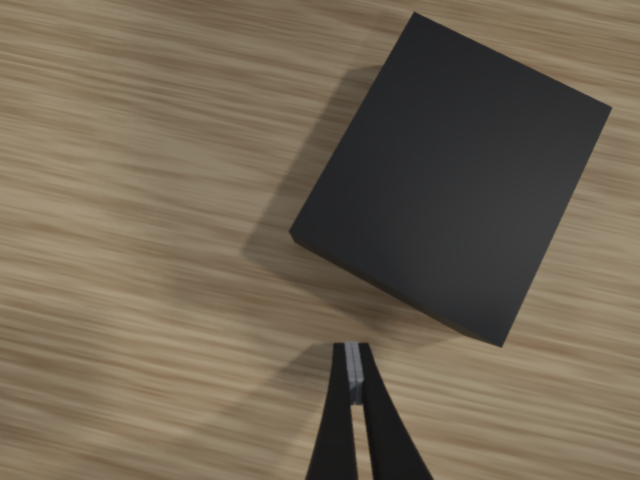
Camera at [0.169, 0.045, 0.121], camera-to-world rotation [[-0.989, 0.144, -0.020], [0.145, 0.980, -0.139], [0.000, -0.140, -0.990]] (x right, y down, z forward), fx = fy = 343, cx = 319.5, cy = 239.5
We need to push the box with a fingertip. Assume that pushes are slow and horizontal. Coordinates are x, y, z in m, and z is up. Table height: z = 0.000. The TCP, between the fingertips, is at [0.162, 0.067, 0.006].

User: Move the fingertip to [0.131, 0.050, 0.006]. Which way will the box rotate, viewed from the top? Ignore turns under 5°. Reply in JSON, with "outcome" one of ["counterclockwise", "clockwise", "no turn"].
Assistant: {"outcome": "counterclockwise"}
